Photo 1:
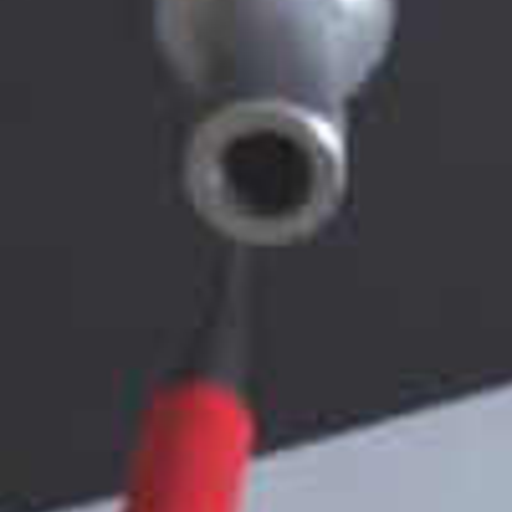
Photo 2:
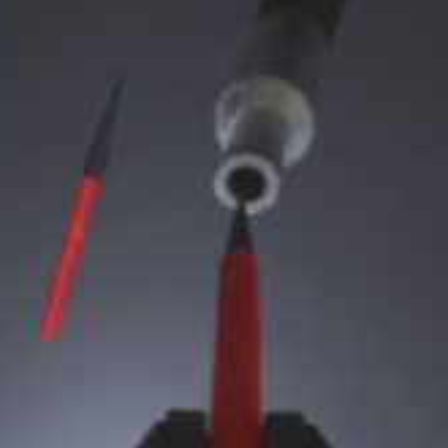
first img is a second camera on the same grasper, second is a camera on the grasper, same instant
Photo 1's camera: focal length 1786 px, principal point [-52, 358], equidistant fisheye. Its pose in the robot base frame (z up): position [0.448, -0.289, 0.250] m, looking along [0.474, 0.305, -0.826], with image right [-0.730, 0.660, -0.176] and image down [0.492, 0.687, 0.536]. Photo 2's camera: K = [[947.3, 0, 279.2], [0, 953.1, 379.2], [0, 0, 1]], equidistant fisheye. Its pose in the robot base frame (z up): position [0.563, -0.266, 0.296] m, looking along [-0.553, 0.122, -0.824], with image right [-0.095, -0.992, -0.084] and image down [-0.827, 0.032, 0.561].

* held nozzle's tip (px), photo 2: [241, 194]
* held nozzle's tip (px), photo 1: [237, 245]
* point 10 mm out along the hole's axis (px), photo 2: [240, 203]
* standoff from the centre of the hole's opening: 10 mm
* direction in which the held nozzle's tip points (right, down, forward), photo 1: [0.23, -0.45, 0.86]
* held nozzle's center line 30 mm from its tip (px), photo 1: [197, 430]
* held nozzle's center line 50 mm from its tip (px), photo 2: [237, 331]
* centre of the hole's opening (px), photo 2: [246, 184]
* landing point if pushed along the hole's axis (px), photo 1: [241, 185]
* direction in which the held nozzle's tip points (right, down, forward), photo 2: [-0.02, -0.57, 0.82]
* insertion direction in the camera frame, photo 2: [0.08, -0.56, 0.82]
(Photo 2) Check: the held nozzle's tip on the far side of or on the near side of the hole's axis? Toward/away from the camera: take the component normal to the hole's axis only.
near side
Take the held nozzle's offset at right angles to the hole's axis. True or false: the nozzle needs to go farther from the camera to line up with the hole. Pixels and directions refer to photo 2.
True
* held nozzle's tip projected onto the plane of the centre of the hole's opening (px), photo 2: [247, 174]
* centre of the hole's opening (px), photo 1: [264, 175]
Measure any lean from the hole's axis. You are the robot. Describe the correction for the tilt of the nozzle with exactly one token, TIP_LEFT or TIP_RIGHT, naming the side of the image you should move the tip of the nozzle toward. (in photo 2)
TIP_RIGHT
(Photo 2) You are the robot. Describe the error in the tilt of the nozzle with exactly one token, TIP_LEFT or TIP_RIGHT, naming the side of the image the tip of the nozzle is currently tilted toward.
TIP_LEFT
